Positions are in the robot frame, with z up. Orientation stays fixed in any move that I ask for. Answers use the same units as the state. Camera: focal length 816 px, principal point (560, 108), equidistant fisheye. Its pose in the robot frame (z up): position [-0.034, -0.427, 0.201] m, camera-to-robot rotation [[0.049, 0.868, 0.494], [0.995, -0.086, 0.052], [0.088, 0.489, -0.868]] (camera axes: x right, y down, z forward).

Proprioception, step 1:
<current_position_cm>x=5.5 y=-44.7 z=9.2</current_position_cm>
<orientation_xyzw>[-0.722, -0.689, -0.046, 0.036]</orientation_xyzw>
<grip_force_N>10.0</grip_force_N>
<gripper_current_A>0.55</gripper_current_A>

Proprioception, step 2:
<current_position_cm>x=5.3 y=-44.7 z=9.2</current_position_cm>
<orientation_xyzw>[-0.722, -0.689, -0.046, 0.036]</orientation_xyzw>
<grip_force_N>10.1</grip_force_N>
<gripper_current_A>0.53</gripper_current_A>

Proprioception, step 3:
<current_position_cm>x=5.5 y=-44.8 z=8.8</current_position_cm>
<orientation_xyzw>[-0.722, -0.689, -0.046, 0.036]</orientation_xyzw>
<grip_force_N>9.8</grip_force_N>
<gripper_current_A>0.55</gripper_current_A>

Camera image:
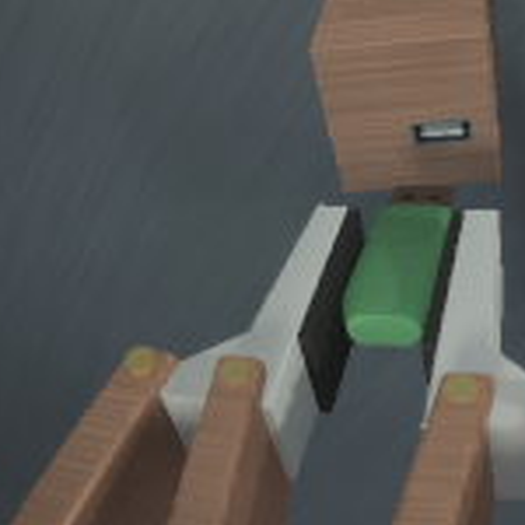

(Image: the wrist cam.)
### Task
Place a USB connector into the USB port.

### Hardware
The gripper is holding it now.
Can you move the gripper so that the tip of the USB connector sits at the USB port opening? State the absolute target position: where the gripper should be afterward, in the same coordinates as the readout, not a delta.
x=5.6 y=-44.6 z=6.2
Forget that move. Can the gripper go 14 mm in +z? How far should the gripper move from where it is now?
x=0.0 y=0.0 z=1.4
